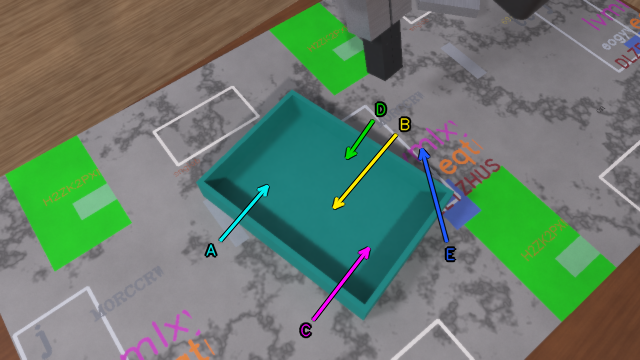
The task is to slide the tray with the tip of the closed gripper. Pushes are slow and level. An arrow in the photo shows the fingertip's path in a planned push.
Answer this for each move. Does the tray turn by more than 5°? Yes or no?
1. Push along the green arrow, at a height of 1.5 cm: No
